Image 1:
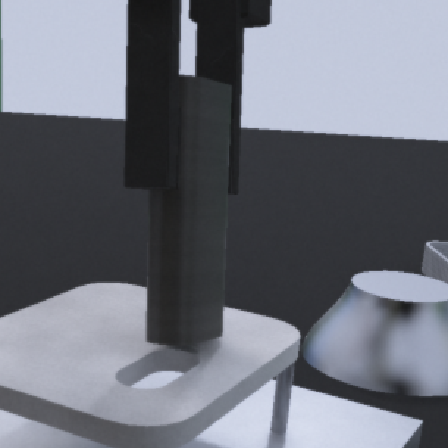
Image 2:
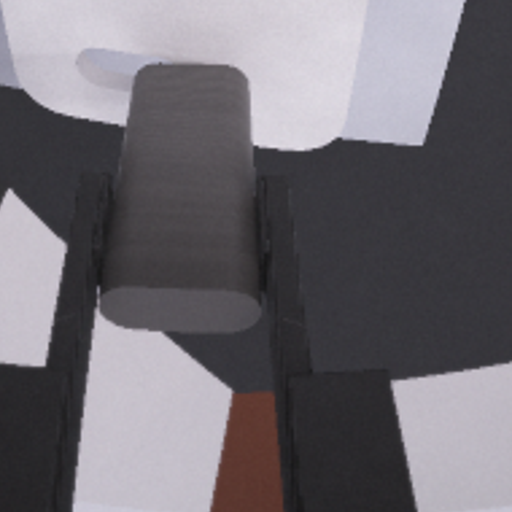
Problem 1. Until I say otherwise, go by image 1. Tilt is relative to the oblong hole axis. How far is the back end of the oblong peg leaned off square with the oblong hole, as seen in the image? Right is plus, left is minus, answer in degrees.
-2.3°
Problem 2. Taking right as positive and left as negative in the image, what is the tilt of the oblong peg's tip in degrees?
2.3°
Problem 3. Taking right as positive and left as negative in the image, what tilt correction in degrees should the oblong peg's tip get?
-2.3°
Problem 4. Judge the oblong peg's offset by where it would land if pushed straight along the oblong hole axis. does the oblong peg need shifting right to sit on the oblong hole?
no
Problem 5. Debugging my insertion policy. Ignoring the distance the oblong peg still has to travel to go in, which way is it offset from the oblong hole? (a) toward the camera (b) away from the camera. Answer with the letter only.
b
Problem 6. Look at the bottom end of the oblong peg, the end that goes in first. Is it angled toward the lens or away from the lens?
toward
